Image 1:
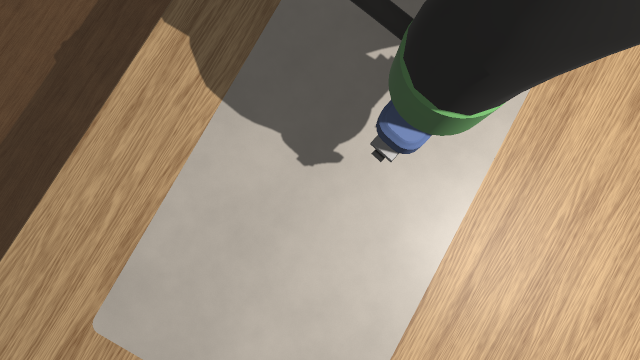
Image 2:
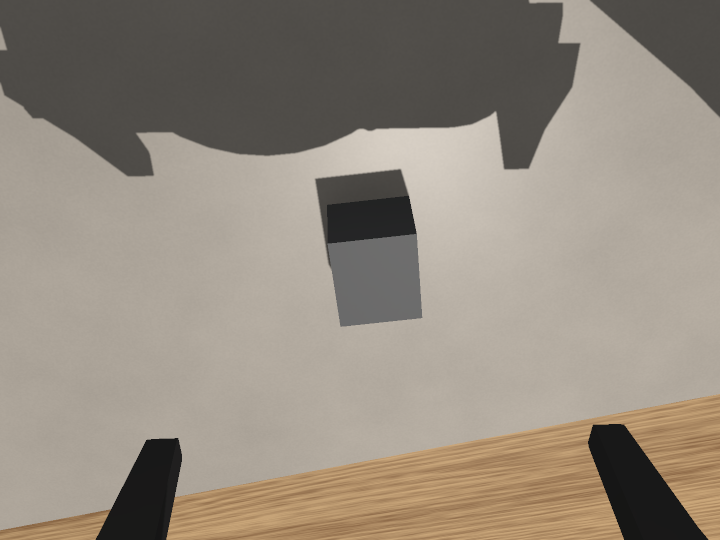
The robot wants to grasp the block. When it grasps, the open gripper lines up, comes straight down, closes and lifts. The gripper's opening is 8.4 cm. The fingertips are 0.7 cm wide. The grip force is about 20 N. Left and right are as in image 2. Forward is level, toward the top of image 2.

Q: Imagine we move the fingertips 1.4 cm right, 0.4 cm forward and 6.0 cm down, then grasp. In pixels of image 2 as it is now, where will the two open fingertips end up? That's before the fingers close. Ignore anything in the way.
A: (266, 259) and (574, 252)

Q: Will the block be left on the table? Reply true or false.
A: false

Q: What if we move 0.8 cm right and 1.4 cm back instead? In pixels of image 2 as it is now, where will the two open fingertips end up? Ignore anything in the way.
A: (229, 488) and (616, 474)

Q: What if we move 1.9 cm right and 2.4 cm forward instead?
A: (265, 355) and (715, 342)
